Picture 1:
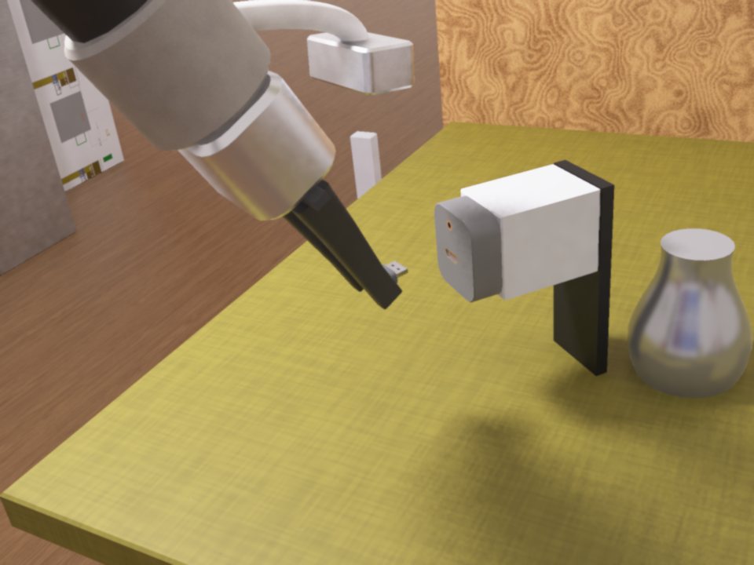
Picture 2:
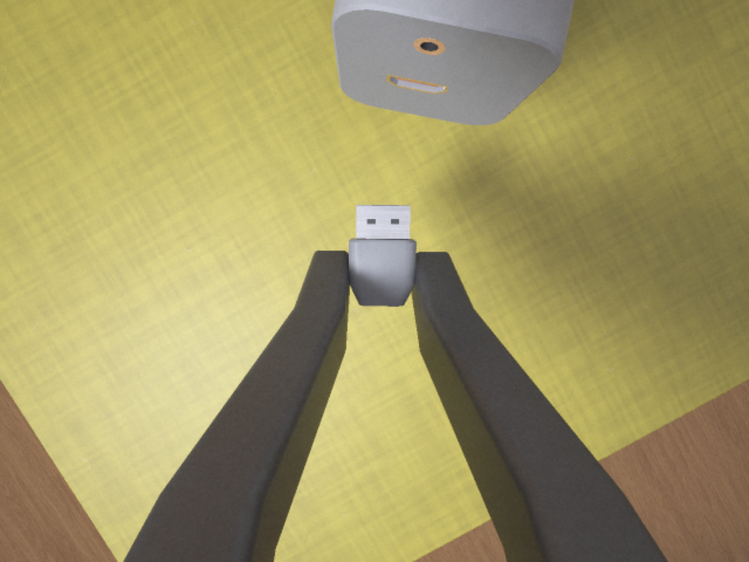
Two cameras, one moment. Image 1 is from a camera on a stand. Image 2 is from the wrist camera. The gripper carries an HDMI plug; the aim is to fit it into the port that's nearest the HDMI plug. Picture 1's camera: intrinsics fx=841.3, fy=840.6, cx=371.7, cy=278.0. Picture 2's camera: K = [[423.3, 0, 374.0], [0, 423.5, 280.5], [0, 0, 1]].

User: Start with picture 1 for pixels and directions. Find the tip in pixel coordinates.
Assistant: (401, 267)
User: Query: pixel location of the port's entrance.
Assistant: (451, 256)
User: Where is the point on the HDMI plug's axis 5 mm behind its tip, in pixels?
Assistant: (395, 270)
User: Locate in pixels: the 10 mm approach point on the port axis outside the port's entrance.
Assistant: (436, 260)
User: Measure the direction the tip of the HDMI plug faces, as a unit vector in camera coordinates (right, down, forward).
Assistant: [0.83, -0.41, 0.39]
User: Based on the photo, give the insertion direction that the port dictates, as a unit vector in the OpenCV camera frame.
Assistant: [0.92, -0.27, 0.29]
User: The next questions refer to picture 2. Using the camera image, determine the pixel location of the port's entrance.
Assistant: (416, 85)
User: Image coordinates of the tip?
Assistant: (383, 205)
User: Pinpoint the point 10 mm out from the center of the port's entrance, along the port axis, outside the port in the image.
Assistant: (409, 124)
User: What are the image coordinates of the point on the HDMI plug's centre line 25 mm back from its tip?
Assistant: (381, 297)
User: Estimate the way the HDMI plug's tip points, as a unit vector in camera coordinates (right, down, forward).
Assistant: [0.01, -0.99, -0.16]
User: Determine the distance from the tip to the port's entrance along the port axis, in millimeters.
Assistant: 32.0 mm
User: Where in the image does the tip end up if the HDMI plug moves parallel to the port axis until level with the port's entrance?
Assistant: (405, 82)
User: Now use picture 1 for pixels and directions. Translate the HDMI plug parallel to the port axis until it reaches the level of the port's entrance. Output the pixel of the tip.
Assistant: (448, 253)
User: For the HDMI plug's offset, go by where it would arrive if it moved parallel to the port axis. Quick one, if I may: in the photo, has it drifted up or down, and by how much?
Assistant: Up, 1.9 mm
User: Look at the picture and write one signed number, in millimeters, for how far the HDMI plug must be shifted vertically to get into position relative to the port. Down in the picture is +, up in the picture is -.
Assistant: +1.9 mm
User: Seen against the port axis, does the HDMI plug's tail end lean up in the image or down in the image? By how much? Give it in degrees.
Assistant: Down, 9°
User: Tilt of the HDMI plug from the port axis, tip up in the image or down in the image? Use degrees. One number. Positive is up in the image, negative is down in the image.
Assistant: 9
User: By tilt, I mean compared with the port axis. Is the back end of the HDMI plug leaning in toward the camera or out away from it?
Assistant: toward
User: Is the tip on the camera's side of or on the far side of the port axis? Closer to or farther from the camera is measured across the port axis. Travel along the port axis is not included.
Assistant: Far side
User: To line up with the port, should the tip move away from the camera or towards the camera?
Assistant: Towards
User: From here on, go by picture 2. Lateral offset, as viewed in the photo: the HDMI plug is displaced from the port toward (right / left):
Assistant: Left
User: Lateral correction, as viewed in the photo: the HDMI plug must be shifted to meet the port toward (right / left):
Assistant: Right
